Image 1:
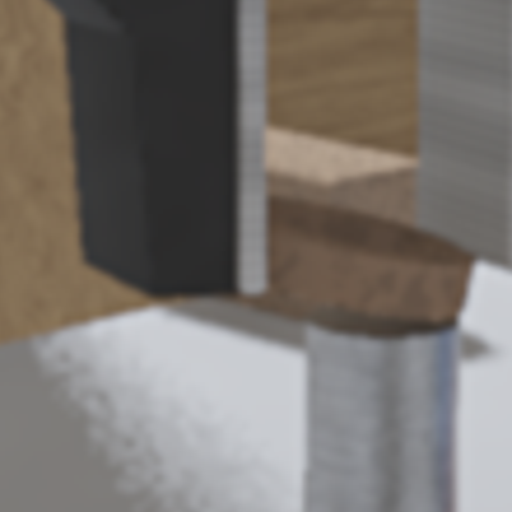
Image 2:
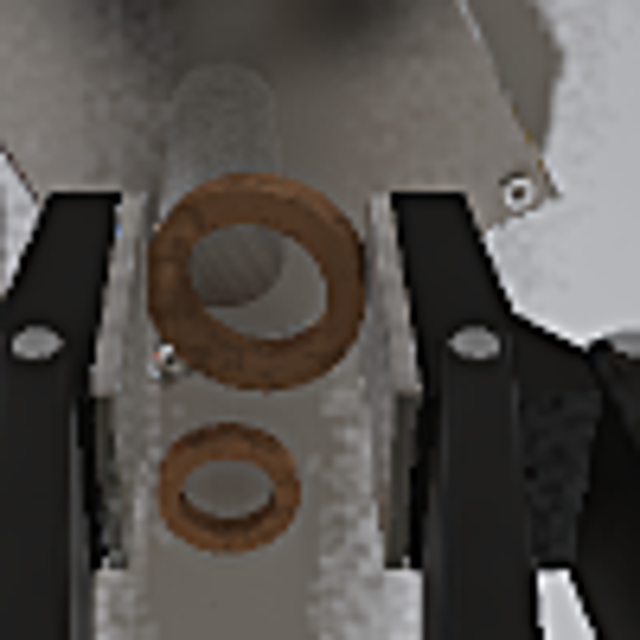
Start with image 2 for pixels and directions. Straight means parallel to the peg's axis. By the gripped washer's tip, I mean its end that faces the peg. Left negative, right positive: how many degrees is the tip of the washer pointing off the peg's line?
12.5°

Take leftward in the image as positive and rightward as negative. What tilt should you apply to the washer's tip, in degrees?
12.5°

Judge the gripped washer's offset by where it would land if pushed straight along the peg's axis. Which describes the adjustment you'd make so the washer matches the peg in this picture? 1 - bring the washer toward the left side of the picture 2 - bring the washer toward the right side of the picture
1
